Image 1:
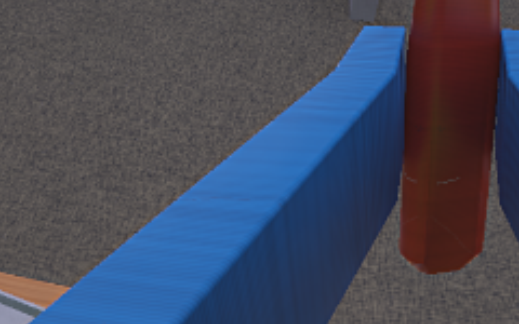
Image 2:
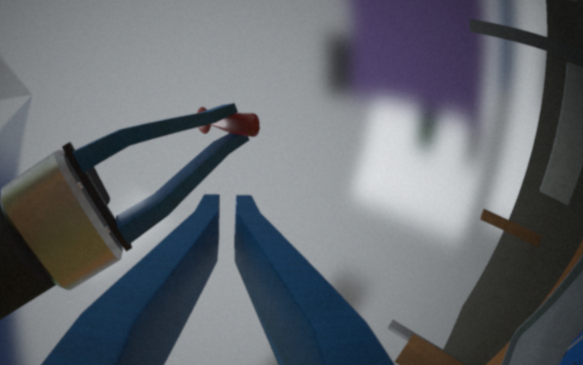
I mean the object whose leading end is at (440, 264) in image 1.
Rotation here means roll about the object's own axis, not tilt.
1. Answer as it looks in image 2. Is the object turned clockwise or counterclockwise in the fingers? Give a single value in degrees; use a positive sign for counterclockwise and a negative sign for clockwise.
-20

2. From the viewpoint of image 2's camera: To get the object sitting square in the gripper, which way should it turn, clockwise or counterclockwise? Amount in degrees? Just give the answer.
Counterclockwise, 20°

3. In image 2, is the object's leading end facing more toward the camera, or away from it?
Toward

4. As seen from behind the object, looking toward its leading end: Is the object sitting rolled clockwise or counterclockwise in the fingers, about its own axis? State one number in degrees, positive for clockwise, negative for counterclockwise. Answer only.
-20

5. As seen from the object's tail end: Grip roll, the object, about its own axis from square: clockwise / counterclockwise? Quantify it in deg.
Counterclockwise, 20°
